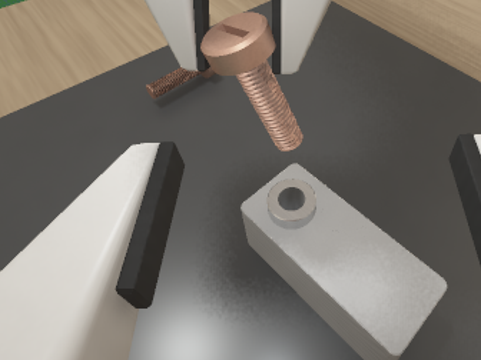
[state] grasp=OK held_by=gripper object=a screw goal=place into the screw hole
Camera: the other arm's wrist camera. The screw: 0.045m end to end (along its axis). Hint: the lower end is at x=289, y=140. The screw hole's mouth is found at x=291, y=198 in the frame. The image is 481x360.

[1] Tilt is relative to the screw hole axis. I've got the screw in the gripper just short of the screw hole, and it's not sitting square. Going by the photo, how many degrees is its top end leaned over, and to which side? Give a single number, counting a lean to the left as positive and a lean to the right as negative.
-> 18.5°
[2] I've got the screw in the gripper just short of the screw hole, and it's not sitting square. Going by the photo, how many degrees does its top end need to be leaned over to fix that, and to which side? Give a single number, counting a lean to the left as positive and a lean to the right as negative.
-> -18.5°
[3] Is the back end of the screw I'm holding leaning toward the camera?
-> No.
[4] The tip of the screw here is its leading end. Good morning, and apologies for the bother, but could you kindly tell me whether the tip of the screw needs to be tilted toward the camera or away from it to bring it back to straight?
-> Away
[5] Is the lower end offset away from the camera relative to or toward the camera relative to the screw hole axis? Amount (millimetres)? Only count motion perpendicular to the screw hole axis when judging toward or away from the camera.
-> 0 mm
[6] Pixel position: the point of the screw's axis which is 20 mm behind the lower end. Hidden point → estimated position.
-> x=267, y=98
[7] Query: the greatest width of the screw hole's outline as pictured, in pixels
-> 28 px
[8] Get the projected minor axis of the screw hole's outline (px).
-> 24 px
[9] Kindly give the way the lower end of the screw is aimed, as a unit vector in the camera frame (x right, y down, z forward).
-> [0.31, 0.69, 0.66]
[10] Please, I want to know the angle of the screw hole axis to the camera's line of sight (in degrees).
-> 32.2°
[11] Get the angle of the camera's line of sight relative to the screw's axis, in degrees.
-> 47.1°
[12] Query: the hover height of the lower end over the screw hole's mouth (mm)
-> 36 mm
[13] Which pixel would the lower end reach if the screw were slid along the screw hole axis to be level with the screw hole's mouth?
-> x=291, y=199
